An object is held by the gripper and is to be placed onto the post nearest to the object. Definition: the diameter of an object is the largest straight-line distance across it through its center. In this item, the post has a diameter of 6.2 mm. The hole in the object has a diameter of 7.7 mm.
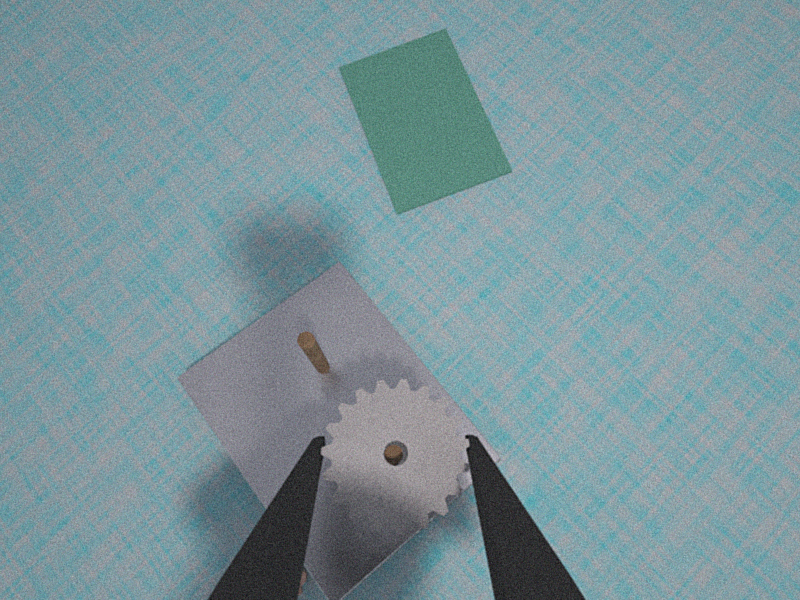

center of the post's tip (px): (393, 454)
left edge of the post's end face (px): (384, 454)
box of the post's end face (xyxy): [384, 444, 403, 464]
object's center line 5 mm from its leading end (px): (395, 453)
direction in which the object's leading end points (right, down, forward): [-0.03, 0.30, 0.95]
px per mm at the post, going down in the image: 3.2
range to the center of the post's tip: 18.0 cm
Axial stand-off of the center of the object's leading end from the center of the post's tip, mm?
Hard to tell from nearly end-on: roughly 0 to 13 mm. A look from the side would help.
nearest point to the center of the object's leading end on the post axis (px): (393, 454)
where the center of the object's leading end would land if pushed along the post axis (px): (395, 453)
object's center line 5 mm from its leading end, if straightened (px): (395, 453)
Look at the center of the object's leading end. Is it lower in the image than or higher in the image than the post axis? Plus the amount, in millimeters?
0 mm
